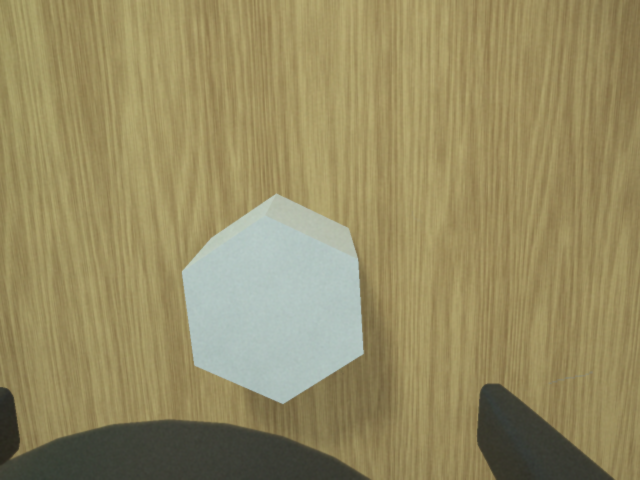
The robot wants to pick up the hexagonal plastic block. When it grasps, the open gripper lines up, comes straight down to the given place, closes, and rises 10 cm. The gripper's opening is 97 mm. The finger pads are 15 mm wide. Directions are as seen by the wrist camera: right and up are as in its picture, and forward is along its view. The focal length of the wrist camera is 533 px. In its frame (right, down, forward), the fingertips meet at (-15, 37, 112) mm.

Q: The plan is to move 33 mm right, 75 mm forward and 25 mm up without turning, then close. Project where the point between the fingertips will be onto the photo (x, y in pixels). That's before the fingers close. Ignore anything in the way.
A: (371, 274)

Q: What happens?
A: A finger hits the hexagonal plastic block on the way in.

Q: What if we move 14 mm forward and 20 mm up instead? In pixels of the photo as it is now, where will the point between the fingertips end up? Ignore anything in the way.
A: (256, 314)

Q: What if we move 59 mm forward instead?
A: (273, 354)

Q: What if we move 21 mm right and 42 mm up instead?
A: (346, 216)

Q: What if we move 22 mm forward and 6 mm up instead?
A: (260, 364)
